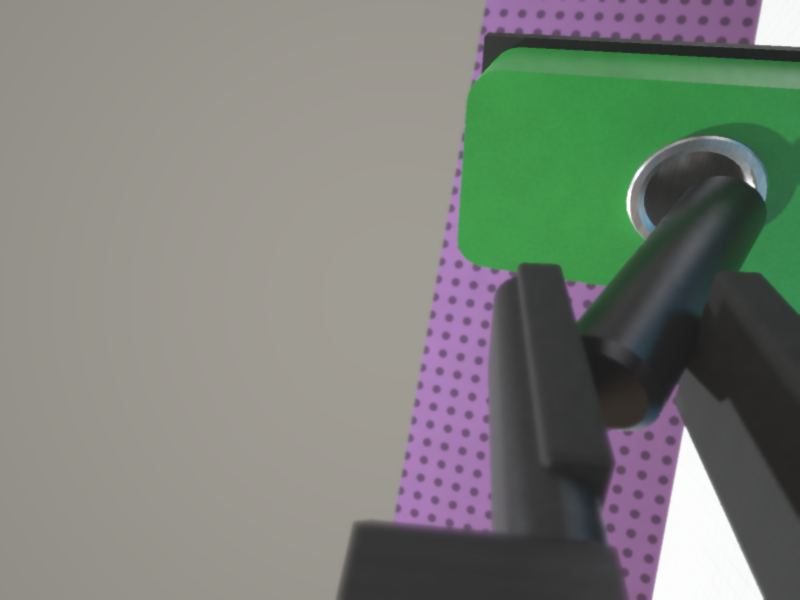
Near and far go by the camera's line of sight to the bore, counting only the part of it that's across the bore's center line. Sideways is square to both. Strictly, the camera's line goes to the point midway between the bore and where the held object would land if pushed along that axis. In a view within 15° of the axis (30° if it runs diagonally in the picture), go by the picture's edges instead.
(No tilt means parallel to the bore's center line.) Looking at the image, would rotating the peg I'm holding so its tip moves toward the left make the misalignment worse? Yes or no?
No
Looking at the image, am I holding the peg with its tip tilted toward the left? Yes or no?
No
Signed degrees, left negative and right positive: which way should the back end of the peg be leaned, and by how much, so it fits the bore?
+21°
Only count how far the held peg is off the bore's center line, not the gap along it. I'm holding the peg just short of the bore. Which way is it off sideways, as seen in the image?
Right.
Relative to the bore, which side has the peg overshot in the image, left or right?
Right
